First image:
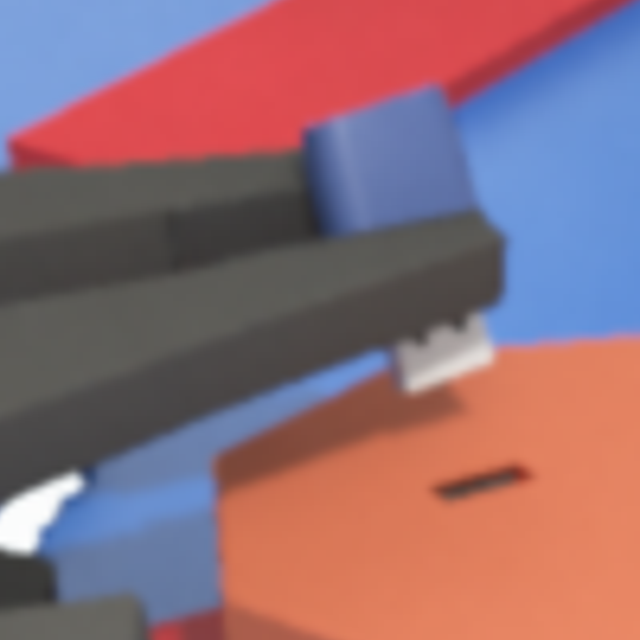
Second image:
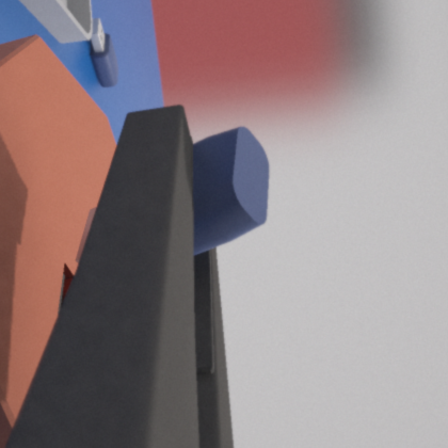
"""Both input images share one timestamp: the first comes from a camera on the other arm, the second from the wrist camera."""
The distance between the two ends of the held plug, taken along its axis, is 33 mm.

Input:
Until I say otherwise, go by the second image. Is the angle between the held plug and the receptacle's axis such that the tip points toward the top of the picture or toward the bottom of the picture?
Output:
Down
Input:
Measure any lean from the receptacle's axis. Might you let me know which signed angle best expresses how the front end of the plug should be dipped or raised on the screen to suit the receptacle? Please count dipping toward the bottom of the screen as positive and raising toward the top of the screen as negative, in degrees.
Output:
-8.0°
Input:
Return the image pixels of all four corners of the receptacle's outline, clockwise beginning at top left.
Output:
(64, 261), (74, 277), (68, 331), (57, 316)
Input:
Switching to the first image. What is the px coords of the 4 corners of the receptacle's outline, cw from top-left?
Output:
(427, 487), (517, 463), (538, 477), (447, 502)
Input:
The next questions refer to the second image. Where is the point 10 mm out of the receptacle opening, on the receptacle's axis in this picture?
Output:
(116, 286)
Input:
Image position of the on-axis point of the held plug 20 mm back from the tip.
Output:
(181, 203)
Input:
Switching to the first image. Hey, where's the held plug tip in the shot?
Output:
(445, 377)
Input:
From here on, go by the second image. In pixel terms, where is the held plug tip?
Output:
(90, 241)
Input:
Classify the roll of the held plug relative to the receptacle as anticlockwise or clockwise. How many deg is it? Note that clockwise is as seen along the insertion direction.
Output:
3.4° clockwise
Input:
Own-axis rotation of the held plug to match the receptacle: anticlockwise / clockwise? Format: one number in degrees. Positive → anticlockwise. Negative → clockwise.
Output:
+3.4
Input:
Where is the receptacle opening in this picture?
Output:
(66, 296)
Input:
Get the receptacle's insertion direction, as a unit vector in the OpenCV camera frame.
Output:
[-0.96, 0.21, 0.20]
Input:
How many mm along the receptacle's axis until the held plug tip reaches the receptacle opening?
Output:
9.3 mm
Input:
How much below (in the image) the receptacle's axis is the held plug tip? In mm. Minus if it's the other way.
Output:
-8.7
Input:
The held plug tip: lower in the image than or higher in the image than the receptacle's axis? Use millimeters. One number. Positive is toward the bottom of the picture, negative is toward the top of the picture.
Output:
-8.7
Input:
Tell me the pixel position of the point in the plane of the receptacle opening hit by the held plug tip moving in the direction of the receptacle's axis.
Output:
(41, 252)
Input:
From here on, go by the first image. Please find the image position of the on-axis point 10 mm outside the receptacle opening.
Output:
(481, 405)
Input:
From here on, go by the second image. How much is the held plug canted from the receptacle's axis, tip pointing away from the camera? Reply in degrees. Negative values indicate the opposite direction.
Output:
+18.6
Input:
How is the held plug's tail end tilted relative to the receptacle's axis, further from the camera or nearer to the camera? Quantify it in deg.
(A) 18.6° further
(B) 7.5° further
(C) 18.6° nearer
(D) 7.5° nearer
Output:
C
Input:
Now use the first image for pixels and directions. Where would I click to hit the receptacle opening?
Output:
(482, 482)
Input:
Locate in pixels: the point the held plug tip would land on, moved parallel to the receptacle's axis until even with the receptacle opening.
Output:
(447, 447)
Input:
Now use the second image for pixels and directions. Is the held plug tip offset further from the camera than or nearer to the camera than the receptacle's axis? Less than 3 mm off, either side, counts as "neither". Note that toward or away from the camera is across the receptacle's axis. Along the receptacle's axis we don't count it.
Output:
Nearer
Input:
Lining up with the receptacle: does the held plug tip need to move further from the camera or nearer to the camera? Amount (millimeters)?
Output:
7.7 mm further
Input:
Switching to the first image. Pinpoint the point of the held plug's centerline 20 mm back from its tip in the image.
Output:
(400, 217)
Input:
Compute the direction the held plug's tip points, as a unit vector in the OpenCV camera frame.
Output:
[0.30, 0.91, 0.27]
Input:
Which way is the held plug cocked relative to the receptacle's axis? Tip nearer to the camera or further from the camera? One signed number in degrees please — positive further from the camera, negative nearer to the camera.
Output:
-14.3
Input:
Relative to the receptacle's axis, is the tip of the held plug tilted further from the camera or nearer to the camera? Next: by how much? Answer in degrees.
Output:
14.3° nearer
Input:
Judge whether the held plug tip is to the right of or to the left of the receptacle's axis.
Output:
Left
